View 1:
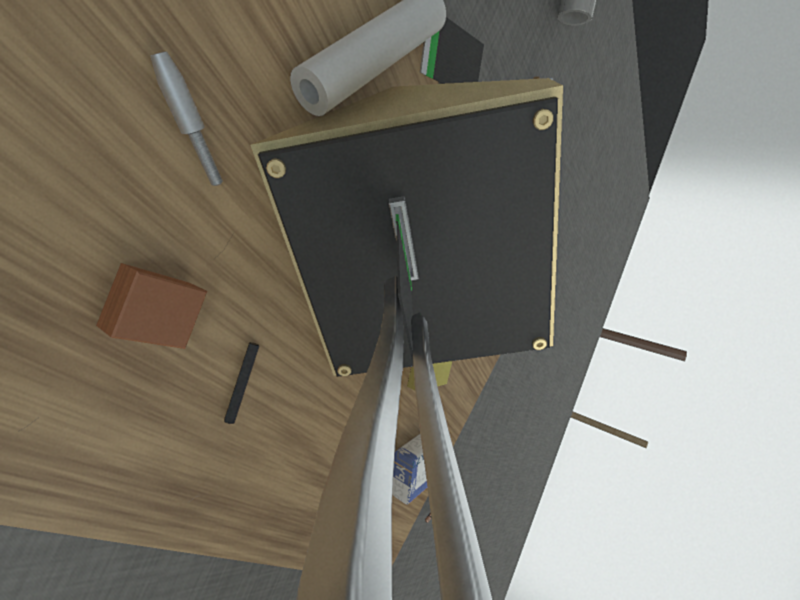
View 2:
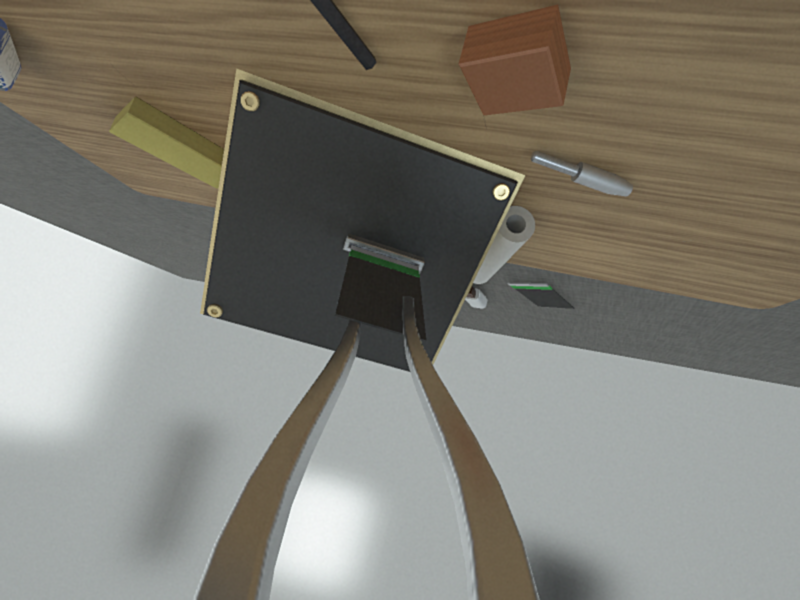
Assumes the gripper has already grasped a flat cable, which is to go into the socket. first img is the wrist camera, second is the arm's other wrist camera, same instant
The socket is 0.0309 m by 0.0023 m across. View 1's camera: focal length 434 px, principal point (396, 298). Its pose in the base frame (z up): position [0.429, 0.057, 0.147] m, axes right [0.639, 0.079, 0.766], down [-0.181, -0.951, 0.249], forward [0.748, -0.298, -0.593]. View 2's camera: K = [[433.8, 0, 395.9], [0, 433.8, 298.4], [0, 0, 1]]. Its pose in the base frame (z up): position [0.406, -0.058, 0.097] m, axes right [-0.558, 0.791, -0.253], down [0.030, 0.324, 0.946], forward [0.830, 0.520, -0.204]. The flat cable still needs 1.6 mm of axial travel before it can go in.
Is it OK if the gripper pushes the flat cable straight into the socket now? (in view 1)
Yes. It's lined up and straight, so guide it straight in.
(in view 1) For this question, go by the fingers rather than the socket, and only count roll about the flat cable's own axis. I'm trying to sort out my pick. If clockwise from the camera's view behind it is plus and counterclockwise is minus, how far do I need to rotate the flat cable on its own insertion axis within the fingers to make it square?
-19°
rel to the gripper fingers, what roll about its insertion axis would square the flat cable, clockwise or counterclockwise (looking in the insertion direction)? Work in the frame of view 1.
counterclockwise
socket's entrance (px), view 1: (404, 244)
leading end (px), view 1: (403, 245)
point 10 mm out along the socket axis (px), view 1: (405, 256)
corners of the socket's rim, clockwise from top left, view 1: (394, 207), (400, 206), (413, 276), (407, 277)
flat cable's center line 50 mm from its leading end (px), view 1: (407, 326)
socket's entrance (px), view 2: (384, 256)
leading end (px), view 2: (385, 257)
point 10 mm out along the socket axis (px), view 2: (383, 266)
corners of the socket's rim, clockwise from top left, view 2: (349, 242), (419, 264), (417, 269), (348, 247)
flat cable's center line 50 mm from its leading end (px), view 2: (381, 320)
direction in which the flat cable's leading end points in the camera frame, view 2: [0.00, -0.48, 0.87]
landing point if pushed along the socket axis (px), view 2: (385, 255)
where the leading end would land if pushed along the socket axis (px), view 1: (403, 243)
